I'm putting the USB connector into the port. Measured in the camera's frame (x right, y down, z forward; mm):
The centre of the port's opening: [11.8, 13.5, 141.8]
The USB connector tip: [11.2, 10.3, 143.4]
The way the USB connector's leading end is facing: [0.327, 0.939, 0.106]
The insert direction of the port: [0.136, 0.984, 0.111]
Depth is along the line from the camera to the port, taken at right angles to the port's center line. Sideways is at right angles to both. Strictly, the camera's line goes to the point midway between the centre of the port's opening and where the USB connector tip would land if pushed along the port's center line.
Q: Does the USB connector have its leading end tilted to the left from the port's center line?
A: No

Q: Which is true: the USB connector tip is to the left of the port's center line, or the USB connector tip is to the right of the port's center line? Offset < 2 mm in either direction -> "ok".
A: ok

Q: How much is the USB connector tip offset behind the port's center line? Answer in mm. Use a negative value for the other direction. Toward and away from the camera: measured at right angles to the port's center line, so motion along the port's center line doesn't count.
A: 1.9

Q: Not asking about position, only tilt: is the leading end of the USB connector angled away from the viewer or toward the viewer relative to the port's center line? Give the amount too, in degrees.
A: Away, 1°
